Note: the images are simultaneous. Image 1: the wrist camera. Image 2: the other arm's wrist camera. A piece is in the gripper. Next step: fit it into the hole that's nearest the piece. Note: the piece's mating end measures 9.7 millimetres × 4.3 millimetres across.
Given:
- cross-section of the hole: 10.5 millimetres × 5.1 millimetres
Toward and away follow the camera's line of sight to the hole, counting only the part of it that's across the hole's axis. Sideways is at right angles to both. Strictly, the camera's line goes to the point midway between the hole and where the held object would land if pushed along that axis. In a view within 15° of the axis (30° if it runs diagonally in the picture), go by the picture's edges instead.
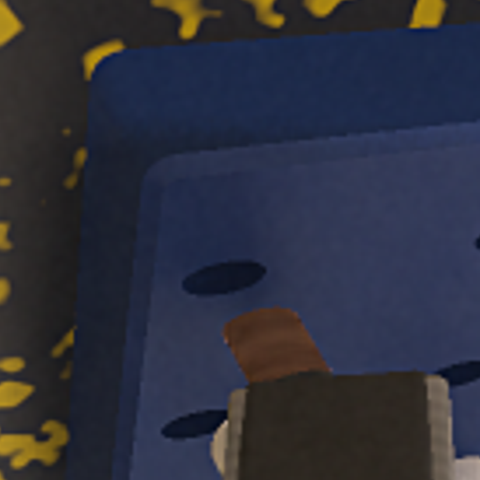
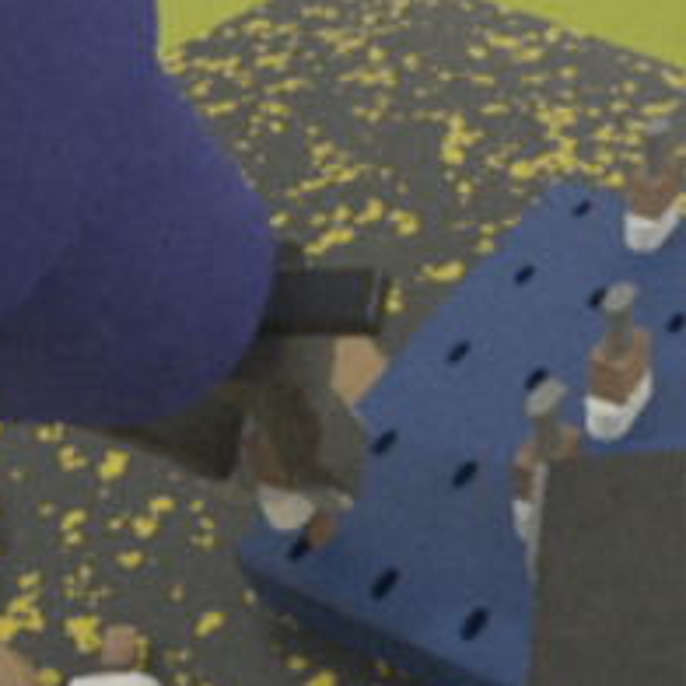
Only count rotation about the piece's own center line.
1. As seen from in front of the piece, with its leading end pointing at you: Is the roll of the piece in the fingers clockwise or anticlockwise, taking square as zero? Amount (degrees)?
15° anticlockwise
